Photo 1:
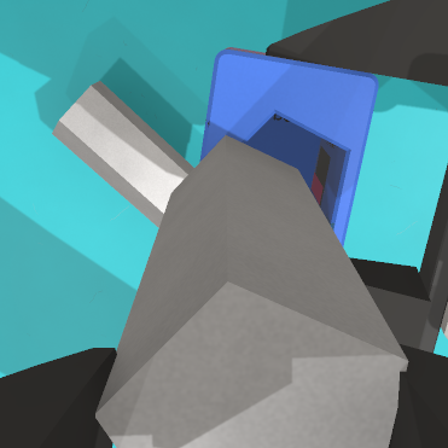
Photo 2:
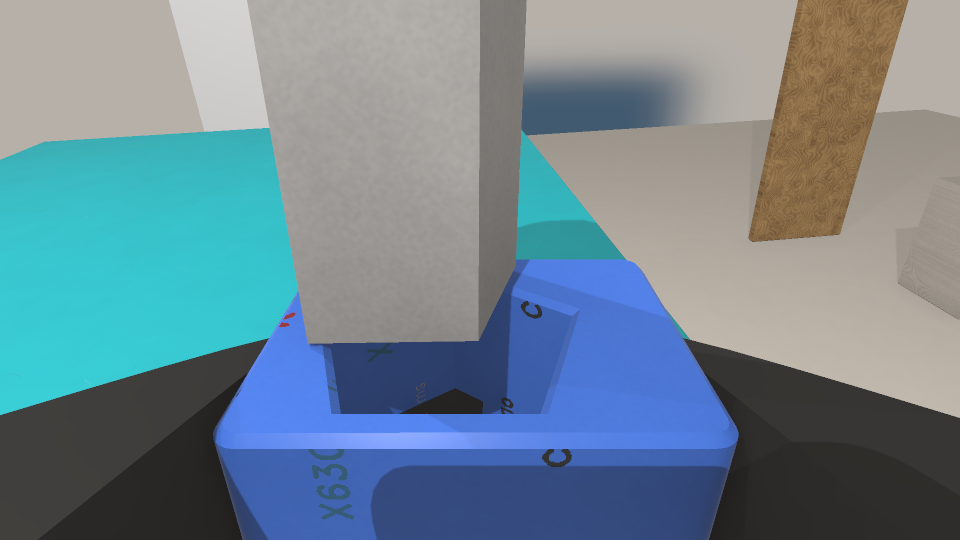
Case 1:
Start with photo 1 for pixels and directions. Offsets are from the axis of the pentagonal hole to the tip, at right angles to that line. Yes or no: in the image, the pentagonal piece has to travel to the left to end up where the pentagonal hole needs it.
No

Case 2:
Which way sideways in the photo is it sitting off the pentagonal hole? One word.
left

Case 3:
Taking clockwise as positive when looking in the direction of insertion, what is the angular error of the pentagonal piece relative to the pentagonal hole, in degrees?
-2°

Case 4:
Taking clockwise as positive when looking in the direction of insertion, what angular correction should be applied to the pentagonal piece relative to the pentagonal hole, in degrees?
2°

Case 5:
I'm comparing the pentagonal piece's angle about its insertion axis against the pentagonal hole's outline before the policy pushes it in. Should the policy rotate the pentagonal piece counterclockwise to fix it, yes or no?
No.

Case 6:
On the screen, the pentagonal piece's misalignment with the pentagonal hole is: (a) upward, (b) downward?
(b) downward

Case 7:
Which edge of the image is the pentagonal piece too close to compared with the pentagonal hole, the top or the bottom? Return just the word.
bottom
